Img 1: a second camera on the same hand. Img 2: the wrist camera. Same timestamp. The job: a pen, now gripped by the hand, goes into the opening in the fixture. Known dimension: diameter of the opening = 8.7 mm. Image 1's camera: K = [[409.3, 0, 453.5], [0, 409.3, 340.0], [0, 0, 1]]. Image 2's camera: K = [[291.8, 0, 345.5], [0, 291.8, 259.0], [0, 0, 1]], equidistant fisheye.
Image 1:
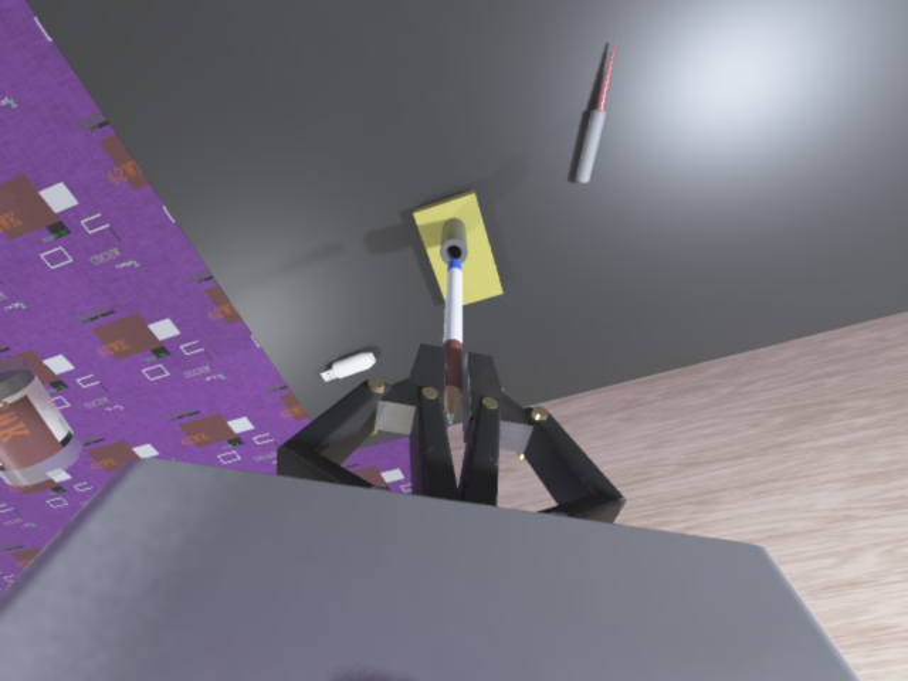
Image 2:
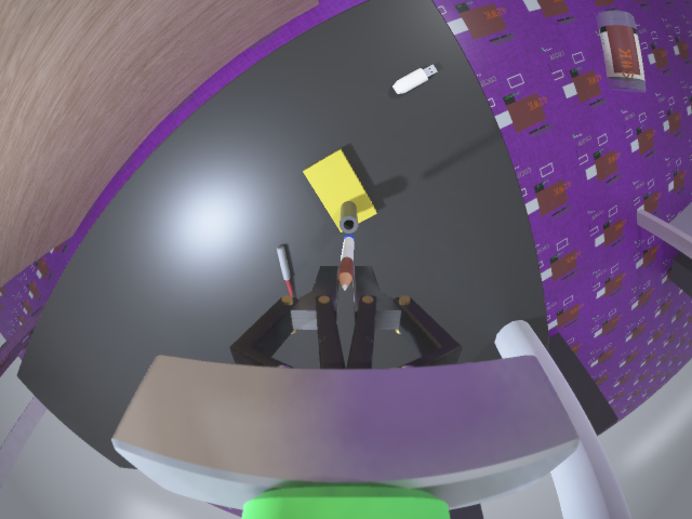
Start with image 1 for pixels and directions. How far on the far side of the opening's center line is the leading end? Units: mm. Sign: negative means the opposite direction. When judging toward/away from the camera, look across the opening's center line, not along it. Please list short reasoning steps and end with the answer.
Image 1: leading end at (454, 264), opening at (453, 252)
Image 2: leading end at (349, 238), opening at (348, 224)
Let g be the gap along the axis, d the offset away from image 1's camera, and s the offset to the right in image 1
s ≈ 0.5 mm
In image 1 it looks 5.5 mm out along the axis: 0.32 g + 0.95 d = 5.5
In image 2 it looks 10.3 mm out along the axis: 0.35 g - 0.92 d + 0.17 s = 10.3
Solving: g = 23.6 mm, d = -2.1 mm
Answer: -2.1

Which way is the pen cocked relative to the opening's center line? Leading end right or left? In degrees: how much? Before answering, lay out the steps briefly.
Leading end at (454, 264)
50 mm back along its center line: (453, 328)
If it were straight, that would be at (454, 309)
The difference has a component of 1.3 px left
At about 2.51 px/mm, that's 1.3 / 2.51 = 0.5 mm
Its tail end leans asin(0.5 / 50) = 1° that way, so its leading end points right
Answer: 1 degree right

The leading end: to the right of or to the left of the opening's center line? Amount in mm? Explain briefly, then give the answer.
Leading end at (454, 264), opening at (453, 252)
Gap along the axis ≈ 23.6 mm
Pushed straight in, it lands at (454, 249)
Its miss has a component of 1.0 px right
Scale that way ≈ 1.83 px/mm
Offset = 1.0 / 1.83 = 0.5 mm
Answer: 0.5 mm right

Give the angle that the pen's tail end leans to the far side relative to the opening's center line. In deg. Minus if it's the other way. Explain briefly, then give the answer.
Leading end at (454, 264)
50 mm back along its center line: (453, 328)
If it were straight, that would be at (454, 309)
The difference has a component of 20.0 px to the far side
At about 2.22 px/mm, that's 20.0 / 2.22 = 9.0 mm
Its tail end leans asin(9.0 / 50) = 10° that way, so its leading end points to the near side
Answer: 10

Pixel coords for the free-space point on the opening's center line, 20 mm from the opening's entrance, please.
(453, 265)

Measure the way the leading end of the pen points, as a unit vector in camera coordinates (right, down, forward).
[0.01, -0.66, 0.75]

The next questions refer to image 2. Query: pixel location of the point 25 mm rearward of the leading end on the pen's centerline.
(348, 247)

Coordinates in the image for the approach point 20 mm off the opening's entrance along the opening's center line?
(349, 234)

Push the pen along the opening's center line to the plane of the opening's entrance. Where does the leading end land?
(348, 227)
